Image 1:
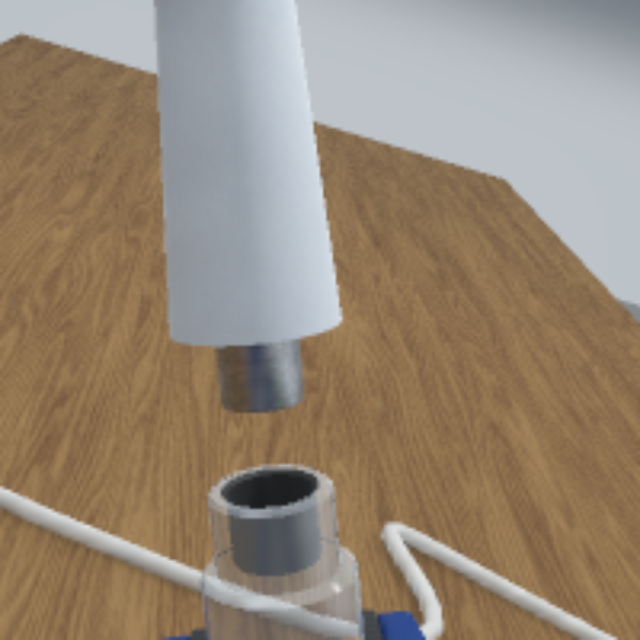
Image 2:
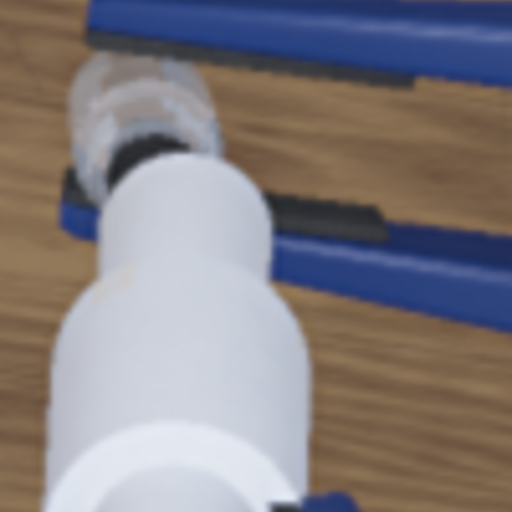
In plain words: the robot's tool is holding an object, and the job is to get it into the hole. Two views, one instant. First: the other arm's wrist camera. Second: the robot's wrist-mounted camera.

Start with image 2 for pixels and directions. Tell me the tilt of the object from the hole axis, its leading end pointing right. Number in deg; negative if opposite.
5
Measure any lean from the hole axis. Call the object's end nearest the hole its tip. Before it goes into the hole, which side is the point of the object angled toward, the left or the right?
It's angled toward the right.
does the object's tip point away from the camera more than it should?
yes
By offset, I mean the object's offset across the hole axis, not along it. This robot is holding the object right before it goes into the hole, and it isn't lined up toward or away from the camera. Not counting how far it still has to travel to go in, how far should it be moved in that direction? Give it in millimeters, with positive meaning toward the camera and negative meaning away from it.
+1 mm
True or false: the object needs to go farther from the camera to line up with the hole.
False
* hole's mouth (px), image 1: [269, 487]
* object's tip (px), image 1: [262, 402]
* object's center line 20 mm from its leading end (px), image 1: [240, 169]
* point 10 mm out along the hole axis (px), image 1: [258, 381]
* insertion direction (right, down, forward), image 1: [0.10, 0.96, 0.26]
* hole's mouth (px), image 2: [153, 179]
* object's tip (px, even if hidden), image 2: [186, 213]
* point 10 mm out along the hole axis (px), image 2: [160, 215]
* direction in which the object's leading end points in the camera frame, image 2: [0.04, -0.22, 0.98]
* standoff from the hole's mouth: 9 mm
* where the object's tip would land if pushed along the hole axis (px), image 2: [179, 181]
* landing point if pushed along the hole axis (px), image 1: [272, 497]
